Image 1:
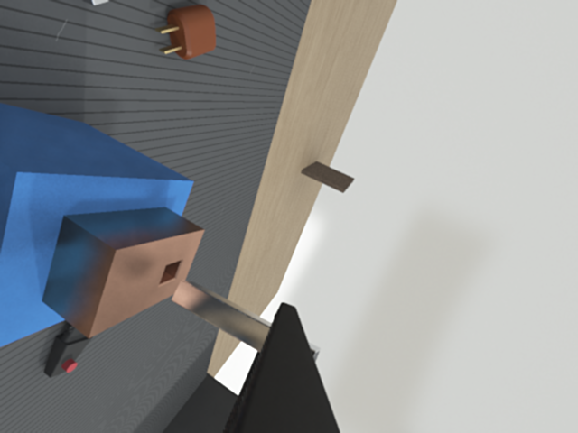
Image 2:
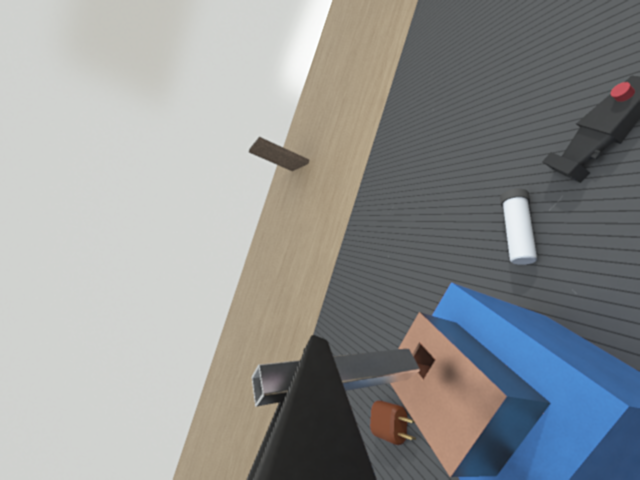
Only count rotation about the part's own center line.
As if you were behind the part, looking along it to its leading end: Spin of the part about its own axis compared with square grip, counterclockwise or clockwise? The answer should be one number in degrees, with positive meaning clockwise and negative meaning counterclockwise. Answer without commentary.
22
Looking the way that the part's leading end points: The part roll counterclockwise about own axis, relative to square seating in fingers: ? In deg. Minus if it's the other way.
-22
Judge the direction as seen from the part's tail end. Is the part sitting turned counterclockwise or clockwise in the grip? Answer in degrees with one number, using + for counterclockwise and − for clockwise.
-22
